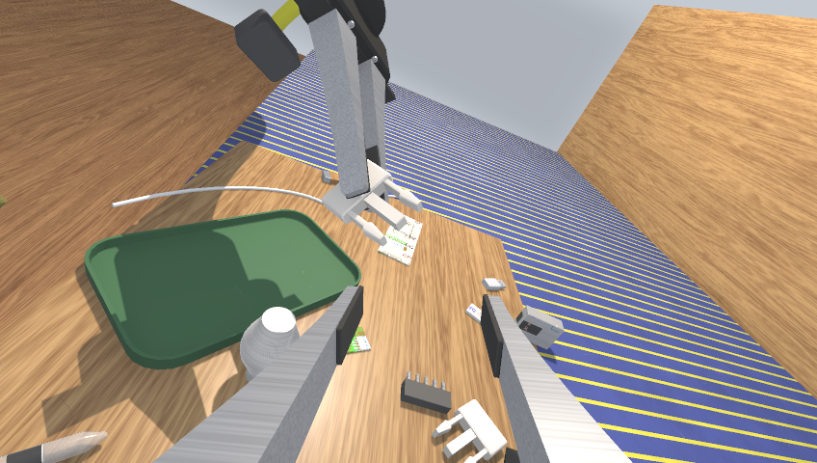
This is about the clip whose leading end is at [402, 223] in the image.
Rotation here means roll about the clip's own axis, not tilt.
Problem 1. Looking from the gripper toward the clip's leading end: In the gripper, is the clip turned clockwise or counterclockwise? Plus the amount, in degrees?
18° counterclockwise
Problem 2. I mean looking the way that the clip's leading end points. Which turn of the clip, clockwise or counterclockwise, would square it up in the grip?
Clockwise
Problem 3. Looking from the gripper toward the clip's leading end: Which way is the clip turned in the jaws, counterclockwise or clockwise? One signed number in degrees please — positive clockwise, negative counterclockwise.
-18
